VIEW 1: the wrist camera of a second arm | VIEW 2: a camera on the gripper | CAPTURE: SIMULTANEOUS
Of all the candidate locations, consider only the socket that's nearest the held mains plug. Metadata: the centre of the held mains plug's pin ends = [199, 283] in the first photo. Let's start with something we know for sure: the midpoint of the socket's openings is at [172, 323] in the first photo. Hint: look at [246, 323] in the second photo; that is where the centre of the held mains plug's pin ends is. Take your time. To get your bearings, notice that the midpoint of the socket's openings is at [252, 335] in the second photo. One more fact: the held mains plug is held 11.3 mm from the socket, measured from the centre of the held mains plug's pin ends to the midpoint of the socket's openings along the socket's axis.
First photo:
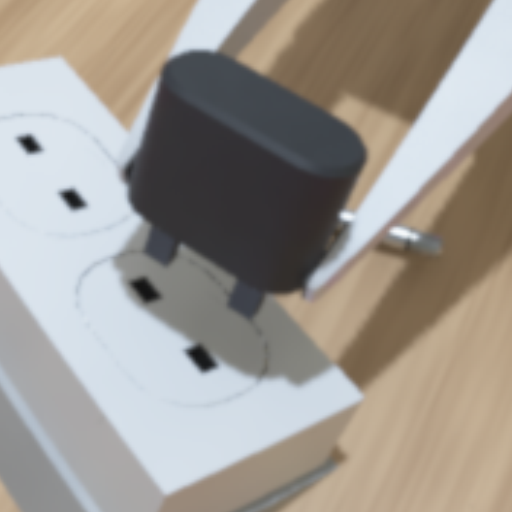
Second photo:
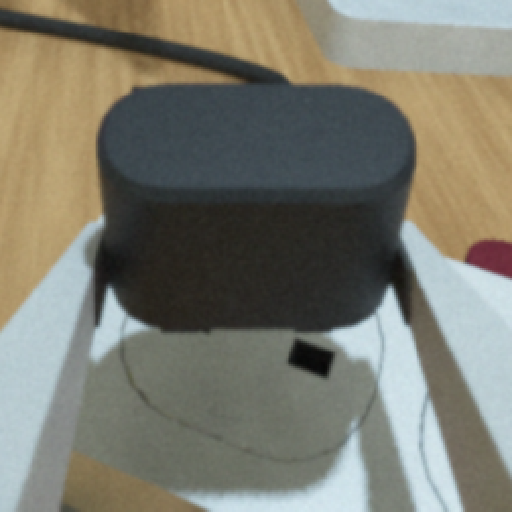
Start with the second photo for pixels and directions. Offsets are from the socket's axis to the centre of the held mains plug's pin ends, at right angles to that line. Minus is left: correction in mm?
1.1 mm
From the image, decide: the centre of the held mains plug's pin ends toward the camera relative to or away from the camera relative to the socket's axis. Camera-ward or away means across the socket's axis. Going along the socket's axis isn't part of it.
Toward
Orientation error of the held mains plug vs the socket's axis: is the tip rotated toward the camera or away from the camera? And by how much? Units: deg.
Toward, 1°
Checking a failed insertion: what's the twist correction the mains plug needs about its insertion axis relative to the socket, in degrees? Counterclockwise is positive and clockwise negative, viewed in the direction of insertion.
-22°
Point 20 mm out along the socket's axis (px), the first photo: [196, 260]
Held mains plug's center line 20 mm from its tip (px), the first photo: [224, 216]
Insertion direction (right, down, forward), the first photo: [-0.29, 0.76, 0.58]
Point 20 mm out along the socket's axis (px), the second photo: [255, 273]
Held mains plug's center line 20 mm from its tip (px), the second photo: [250, 254]
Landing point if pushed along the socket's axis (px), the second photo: [245, 356]
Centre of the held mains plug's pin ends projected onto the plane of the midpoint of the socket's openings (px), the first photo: [186, 317]
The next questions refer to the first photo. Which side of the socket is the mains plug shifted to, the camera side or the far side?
The far side, 3.2 mm.
